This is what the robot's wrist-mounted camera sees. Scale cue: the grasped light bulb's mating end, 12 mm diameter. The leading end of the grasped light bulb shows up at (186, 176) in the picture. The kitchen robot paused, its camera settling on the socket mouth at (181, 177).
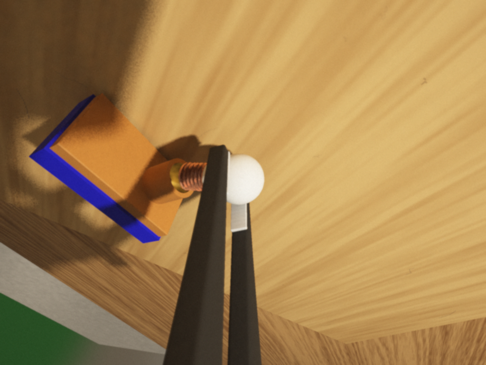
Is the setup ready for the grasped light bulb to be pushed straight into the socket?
Not yet. Tilt the grasped light bulb's back end 16.5° up in the image, pivoting on its leading end. Then guide it straight in.

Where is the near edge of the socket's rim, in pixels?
(171, 181)

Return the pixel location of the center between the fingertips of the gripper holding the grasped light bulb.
(230, 172)

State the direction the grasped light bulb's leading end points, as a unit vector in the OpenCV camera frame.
[-0.89, -0.05, 0.45]

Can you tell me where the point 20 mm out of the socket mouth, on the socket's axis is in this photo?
(218, 166)

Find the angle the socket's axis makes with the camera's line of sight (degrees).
48.7

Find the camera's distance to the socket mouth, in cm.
13.7 cm

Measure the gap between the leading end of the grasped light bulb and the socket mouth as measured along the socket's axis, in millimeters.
3

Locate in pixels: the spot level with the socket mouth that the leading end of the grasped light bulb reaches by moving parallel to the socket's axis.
(181, 177)
